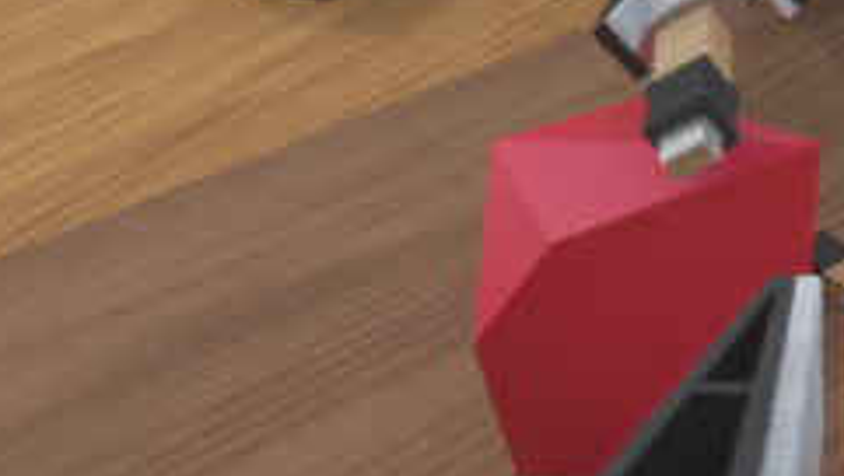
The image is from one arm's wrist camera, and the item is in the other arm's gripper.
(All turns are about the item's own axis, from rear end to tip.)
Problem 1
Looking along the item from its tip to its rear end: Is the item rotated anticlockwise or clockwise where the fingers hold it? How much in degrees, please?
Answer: 10° clockwise
